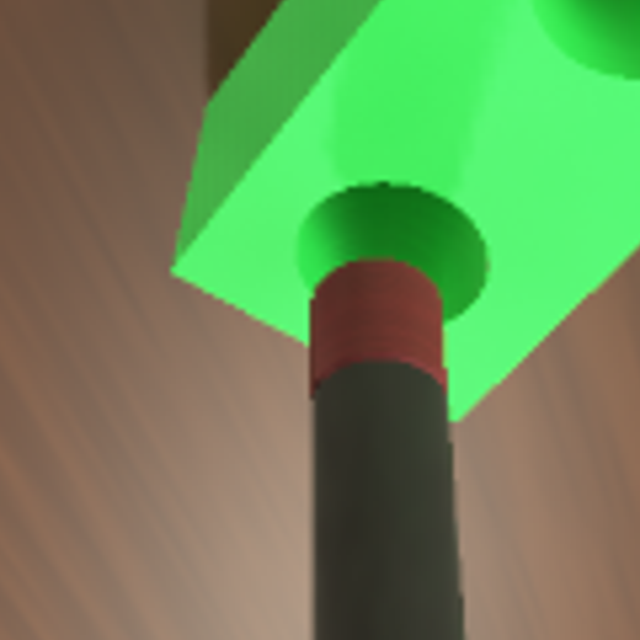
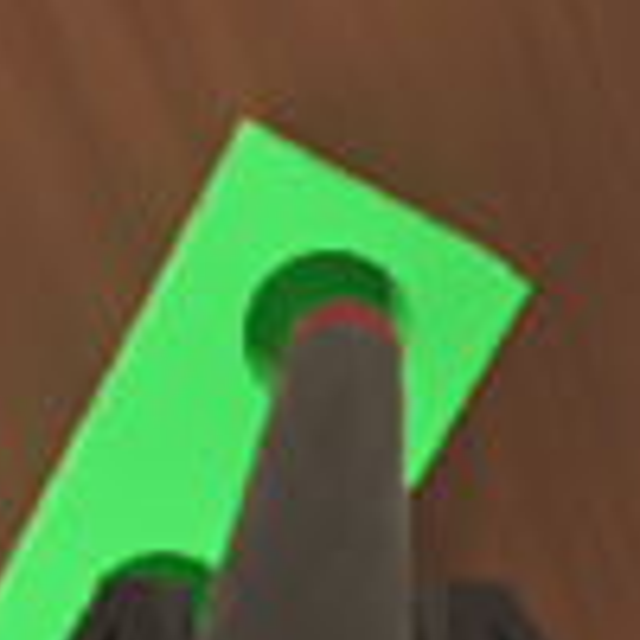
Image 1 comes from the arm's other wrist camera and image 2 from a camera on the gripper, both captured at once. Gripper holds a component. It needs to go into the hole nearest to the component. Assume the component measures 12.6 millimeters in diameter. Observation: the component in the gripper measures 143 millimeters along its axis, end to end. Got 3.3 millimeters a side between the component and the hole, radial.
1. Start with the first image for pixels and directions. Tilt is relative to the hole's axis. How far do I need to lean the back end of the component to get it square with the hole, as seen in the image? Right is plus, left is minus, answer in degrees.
-6.1°
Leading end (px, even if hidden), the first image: (376, 301)
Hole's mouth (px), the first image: (392, 260)
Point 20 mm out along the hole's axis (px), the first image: (376, 405)
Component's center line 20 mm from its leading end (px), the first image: (382, 455)
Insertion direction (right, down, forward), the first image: [0.01, -0.79, 0.61]
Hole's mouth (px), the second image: (328, 335)
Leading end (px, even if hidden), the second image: (344, 356)
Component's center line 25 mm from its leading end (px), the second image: (336, 410)
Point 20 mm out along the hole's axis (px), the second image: (343, 373)
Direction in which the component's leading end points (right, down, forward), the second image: [0.11, -0.25, 0.96]
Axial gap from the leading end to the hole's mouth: 7.1 mm
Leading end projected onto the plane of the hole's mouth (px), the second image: (338, 344)
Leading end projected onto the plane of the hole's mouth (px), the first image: (381, 251)
